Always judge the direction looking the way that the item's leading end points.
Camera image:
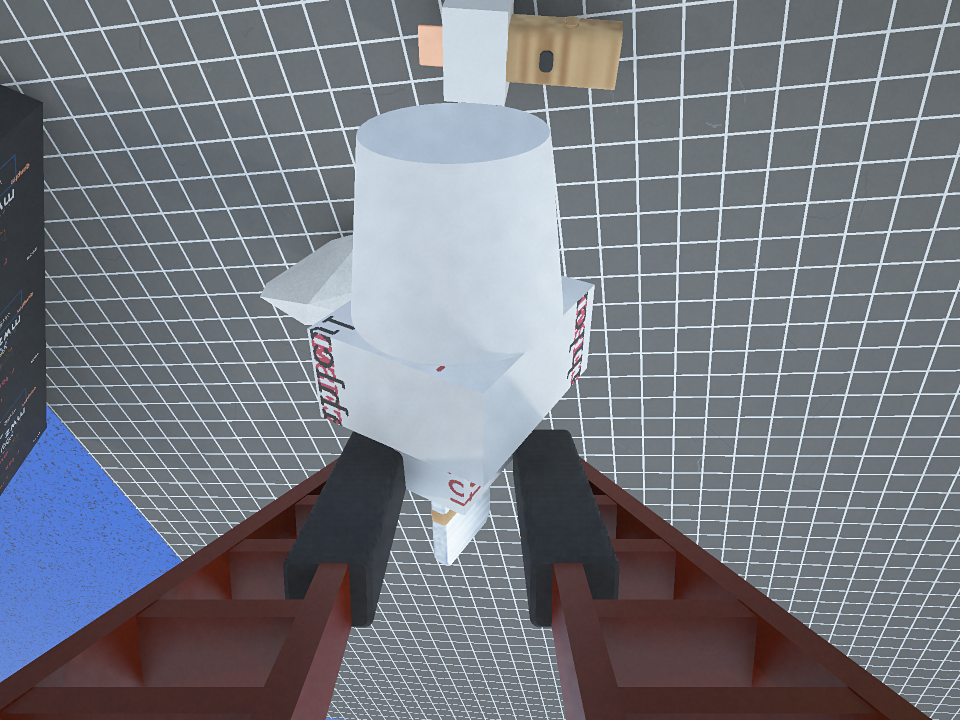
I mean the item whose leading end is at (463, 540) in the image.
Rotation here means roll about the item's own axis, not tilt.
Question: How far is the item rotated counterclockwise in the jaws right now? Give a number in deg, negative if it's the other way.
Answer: -32
